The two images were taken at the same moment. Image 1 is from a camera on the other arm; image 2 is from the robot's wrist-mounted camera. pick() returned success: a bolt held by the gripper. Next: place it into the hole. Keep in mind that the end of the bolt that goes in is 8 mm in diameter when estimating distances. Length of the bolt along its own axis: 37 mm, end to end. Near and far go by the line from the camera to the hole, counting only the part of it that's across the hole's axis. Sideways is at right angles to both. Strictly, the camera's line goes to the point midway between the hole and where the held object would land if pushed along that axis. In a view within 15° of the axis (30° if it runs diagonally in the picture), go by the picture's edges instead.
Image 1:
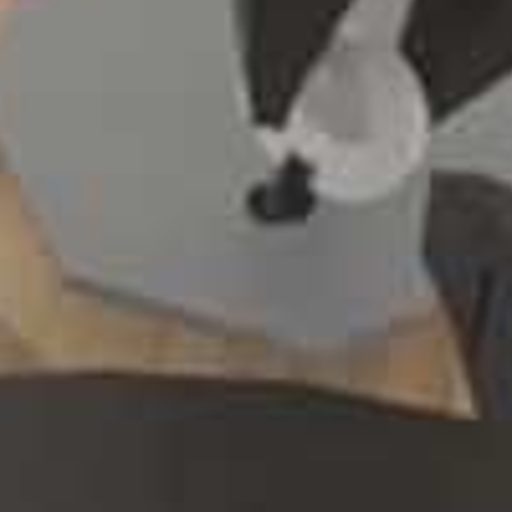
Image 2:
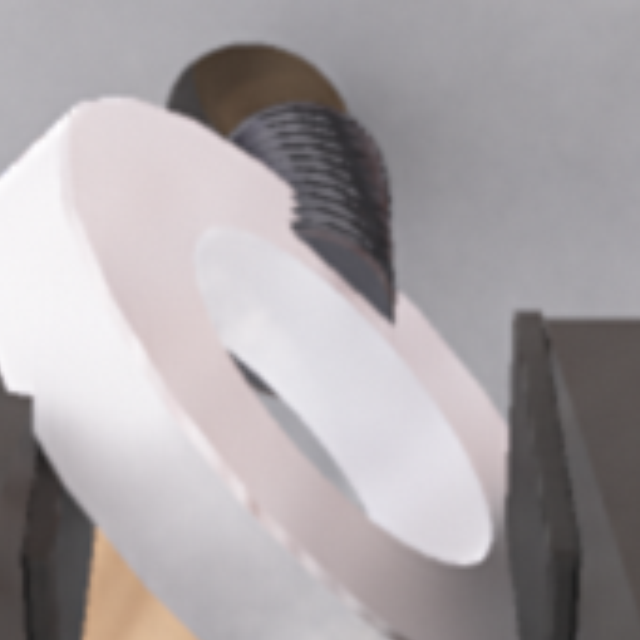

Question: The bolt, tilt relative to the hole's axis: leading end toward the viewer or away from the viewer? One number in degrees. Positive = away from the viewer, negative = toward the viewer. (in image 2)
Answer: 8

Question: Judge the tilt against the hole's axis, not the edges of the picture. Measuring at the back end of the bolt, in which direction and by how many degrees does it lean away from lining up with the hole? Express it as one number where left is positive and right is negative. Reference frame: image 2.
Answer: -10°

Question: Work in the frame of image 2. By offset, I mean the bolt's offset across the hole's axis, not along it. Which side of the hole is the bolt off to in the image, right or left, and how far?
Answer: Right, 3 mm

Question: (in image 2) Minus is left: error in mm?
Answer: 3 mm

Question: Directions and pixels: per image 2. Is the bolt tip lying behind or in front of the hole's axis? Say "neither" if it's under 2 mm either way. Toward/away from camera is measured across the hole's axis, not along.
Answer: neither

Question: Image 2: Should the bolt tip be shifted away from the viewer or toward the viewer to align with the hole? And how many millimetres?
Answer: 0 mm
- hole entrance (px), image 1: (271, 203)
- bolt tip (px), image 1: (287, 204)
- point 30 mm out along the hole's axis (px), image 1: (287, 81)
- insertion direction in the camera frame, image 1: [0.05, 0.52, 0.85]
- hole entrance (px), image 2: (258, 132)
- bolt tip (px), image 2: (300, 180)
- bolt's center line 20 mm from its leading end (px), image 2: (300, 394)
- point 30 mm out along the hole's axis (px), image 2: (77, 497)
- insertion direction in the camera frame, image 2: [0.20, -0.55, 0.81]
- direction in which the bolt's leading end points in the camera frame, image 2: [0.00, -0.51, 0.86]
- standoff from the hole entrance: 1 mm
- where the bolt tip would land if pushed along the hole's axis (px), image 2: (307, 165)
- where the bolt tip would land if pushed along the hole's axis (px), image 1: (287, 209)

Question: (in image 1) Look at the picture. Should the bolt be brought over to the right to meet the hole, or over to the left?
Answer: left

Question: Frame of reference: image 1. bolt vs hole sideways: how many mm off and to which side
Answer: 3 mm, right
